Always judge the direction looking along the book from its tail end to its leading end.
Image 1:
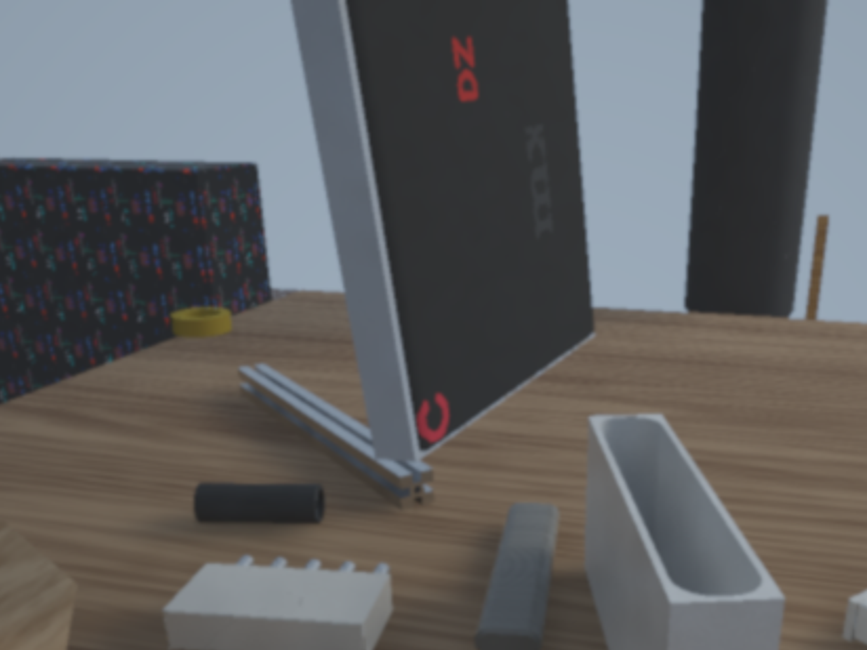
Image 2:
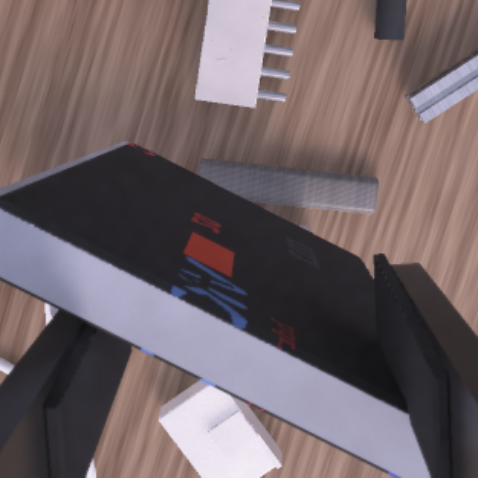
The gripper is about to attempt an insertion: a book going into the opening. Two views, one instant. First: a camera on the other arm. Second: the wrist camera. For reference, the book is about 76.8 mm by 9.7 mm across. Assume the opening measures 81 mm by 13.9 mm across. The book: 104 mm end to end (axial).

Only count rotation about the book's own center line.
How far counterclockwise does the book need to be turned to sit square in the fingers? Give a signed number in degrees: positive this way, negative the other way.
30.2

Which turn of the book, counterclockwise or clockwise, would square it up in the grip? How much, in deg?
30.2° counterclockwise
